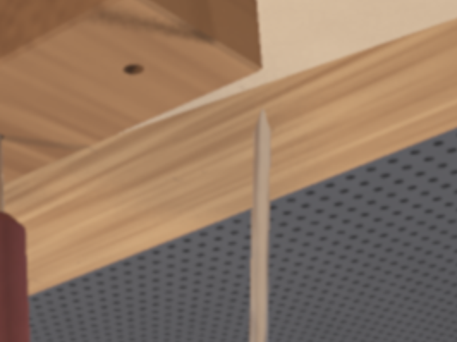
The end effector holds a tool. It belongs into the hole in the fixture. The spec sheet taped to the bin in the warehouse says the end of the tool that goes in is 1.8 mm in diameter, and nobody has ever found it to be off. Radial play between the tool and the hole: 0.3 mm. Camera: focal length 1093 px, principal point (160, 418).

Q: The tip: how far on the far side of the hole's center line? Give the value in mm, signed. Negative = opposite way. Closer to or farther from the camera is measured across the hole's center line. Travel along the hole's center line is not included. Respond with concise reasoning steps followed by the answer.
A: Tip at (262, 109), hole at (133, 69)
Gap along the axis ≈ 6.9 mm
Pushed straight in, it lands at (257, 49)
Its miss has a component of 8.7 px towards the camera
Scale that way ≈ 4.64 px/mm
Offset = 8.7 / 4.64 = 1.9 mm
Final answer: -1.9
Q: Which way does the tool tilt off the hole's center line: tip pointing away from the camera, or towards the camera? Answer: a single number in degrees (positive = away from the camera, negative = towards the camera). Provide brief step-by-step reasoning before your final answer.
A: If it were straight, the tool would be seen about 64° from end-on
It's seen about 61° from end-on
Its tail end leans 64 - 61 = 3° towards the camera, so its tip points away from the camera
Final answer: 3
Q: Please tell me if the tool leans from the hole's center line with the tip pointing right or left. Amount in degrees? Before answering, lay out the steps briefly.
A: Tip at (262, 109)
20 mm back along its center line: (259, 287)
If it were straight, that would be at (276, 289)
The difference has a component of 17.5 px left
At about 9.78 px/mm, that's 17.5 / 9.78 = 1.8 mm
Its tail end leans asin(1.8 / 20) = 5° that way, so its tip points right
Final answer: 5° right
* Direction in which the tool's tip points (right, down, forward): [0.03, -0.97, 0.22]
